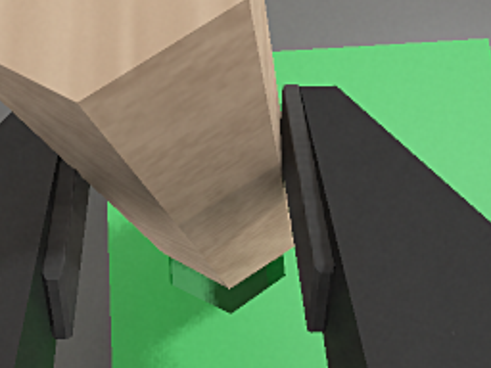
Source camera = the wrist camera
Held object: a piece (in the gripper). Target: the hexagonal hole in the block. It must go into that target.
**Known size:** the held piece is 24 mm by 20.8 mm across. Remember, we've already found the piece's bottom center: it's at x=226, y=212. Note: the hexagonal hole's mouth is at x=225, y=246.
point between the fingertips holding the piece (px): x=186, y=115
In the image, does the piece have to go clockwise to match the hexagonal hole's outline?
No.
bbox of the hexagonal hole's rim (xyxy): [167, 185, 284, 310]
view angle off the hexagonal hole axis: 10 degrees
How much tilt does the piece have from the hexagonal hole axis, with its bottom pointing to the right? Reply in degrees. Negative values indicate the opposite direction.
+8
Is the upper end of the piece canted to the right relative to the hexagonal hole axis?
no
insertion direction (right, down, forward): [-0.02, 0.37, 0.93]
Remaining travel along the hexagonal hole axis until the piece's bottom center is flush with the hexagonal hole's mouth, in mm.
Can't tell exactly when looking along the axis: roughly 17 to 34 mm. A look from the side would settle it.
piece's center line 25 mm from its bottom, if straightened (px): x=234, y=171
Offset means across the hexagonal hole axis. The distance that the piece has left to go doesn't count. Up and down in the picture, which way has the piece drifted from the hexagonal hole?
Up
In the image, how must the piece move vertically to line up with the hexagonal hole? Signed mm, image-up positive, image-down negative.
-1 mm
